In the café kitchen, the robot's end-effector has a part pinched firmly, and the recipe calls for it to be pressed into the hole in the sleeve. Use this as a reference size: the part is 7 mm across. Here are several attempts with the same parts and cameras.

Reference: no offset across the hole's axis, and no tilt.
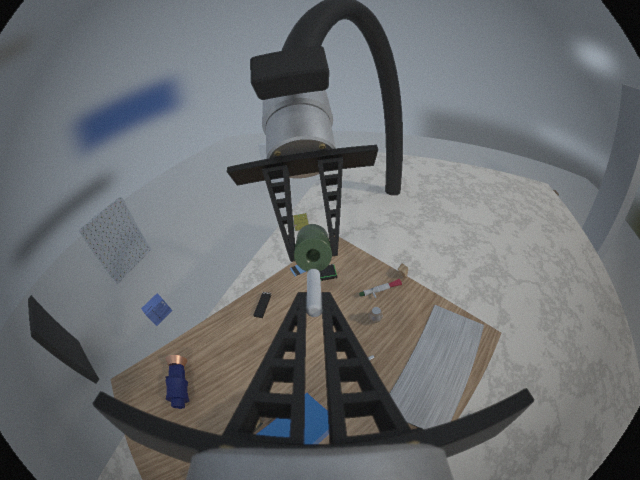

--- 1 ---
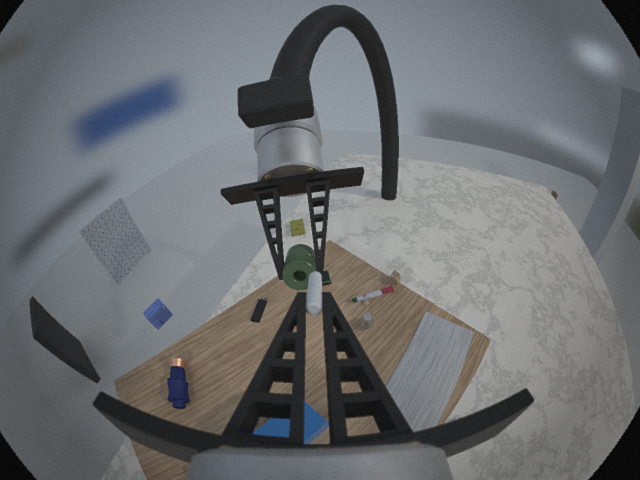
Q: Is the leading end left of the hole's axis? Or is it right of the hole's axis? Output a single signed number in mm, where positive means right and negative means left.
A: 9.9
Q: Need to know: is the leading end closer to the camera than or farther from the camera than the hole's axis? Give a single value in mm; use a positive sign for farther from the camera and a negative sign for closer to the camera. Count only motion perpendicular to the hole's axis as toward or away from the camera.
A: -17.6
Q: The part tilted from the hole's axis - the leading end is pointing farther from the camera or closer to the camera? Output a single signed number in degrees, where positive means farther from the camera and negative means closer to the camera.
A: 6
